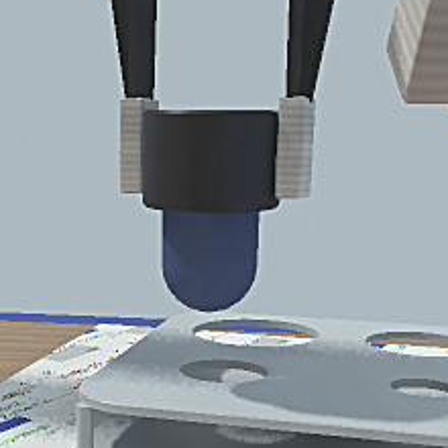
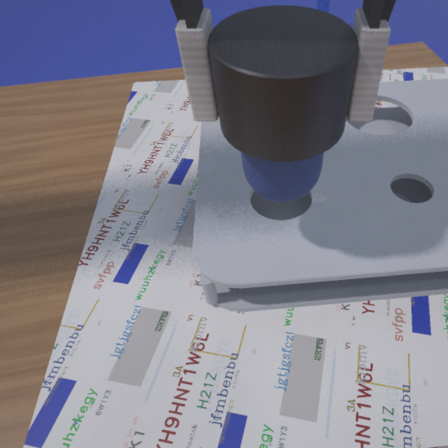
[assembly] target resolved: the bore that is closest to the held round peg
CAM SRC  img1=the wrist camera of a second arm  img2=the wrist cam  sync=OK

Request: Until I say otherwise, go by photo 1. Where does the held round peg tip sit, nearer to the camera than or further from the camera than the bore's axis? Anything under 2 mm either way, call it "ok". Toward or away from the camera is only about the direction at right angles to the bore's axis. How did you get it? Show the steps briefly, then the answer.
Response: Photo 1: leading end at [208, 310], bore at [224, 370]
Photo 2: leading end at [282, 189], bore at [281, 196]
Let g be the gap along the axis, d the offset away from photo 1's camera, and s the offset to the right in photo 1
s ≈ -5.2 mm
In photo 1 it looks 17.2 mm out along the axis: 0.97 g + 0.26 d = 17.2
In photo 2 it looks 2.5 mm out along the axis: 0.71 g + 0.67 d + 0.2 s = 2.5
Solving: g = 22.8 mm, d = -18.9 mm
So: nearer
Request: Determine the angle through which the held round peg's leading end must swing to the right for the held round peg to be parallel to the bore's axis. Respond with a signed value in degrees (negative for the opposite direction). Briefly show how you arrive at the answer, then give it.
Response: Leading end at [208, 310]
50 mm back along its center line: [212, 129]
If it were straight, that would be at [213, 129]
The difference has a component of 1.0 px to the left
At about 3.7 px/mm, that's 1.0 / 3.7 = 0.3 mm
Its tail end leans asin(0.3 / 50) = 0° that way
So: 0
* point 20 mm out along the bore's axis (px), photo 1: [226, 307]
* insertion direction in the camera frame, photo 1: [-0.01, 0.97, 0.25]
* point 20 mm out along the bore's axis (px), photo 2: [280, 161]
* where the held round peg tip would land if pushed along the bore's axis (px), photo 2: [282, 230]
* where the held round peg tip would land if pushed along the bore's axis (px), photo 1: [206, 386]
